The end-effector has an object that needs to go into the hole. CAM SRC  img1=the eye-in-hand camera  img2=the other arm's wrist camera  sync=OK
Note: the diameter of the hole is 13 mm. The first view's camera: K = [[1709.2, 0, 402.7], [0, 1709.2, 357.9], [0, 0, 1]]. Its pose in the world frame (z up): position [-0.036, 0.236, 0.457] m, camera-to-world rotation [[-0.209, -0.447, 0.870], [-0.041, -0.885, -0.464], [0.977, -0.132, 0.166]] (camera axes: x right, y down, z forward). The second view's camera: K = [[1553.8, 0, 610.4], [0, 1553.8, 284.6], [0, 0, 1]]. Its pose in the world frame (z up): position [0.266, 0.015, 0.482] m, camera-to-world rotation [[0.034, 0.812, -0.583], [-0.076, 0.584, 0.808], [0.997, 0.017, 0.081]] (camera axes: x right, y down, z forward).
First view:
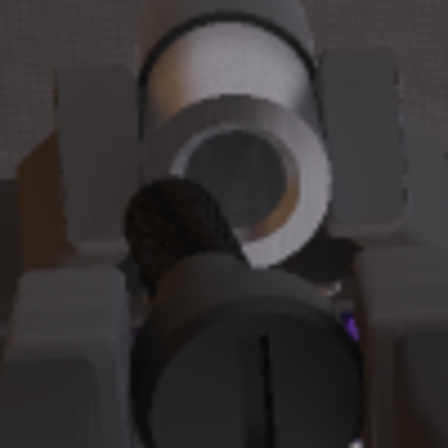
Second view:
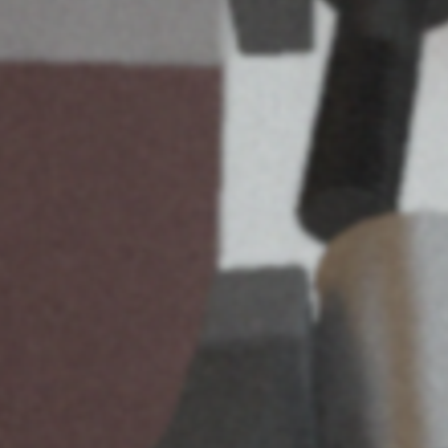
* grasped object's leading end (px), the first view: (170, 219)
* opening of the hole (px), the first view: (235, 184)
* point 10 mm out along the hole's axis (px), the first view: (238, 215)
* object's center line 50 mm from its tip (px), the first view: (257, 408)
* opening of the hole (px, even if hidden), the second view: (420, 275)
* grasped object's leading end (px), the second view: (344, 223)
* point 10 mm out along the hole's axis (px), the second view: (415, 206)
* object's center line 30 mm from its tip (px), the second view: (378, 37)
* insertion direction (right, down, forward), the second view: [0.13, 0.81, -0.57]
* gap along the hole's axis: 7 mm
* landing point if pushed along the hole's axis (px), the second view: (346, 274)
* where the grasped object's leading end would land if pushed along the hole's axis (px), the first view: (171, 197)

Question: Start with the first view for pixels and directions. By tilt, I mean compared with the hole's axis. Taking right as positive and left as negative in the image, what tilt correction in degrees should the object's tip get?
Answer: 10°

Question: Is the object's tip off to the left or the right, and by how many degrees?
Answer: The left, 10°

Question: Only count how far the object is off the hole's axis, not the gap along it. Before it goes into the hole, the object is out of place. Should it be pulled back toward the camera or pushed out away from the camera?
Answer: Pulled back

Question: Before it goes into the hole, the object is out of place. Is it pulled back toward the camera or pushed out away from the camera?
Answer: Pushed out
